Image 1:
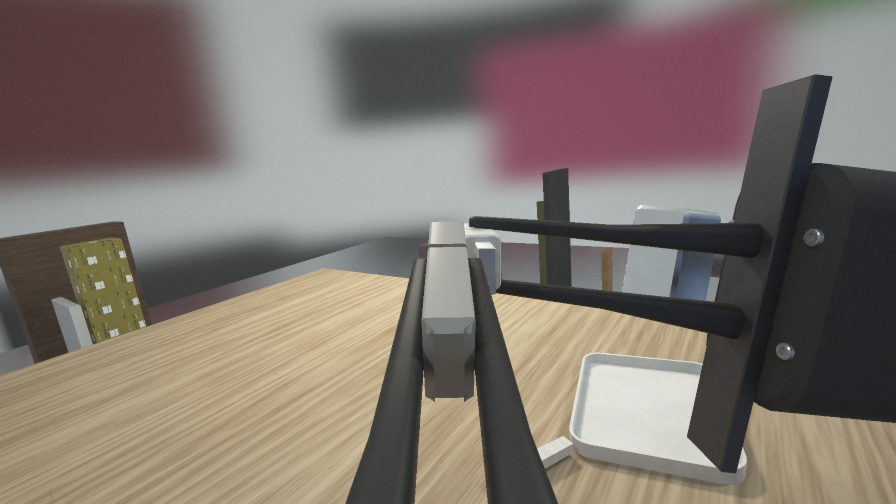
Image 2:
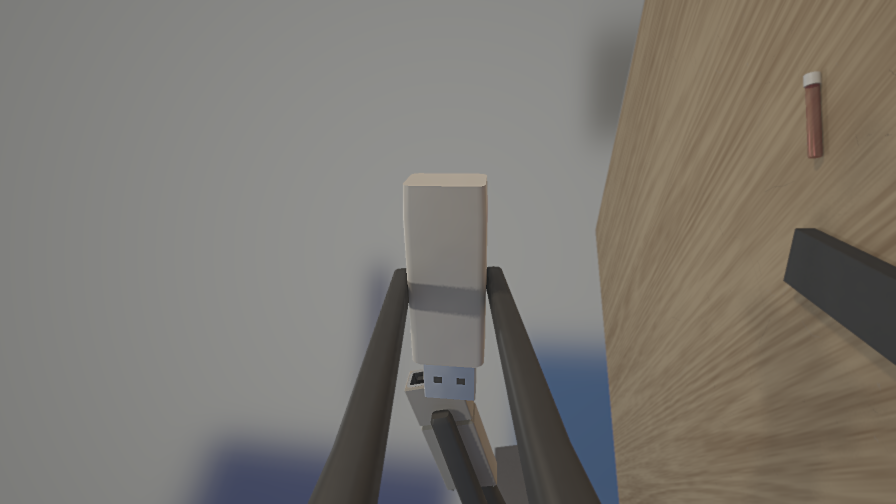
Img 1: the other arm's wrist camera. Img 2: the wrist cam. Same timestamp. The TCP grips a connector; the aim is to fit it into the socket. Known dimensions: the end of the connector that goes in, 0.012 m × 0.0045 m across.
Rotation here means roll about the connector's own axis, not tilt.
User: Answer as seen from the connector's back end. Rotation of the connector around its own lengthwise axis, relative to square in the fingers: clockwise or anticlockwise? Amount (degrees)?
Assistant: Clockwise, 8°
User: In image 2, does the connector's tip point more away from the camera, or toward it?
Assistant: Away
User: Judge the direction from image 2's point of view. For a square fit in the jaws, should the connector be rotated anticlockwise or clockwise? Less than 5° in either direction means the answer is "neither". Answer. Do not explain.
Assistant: Anticlockwise
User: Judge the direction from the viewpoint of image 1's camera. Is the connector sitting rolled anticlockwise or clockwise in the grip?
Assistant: Anticlockwise
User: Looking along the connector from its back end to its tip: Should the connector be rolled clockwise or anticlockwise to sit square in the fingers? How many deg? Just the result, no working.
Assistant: Anticlockwise, 8°
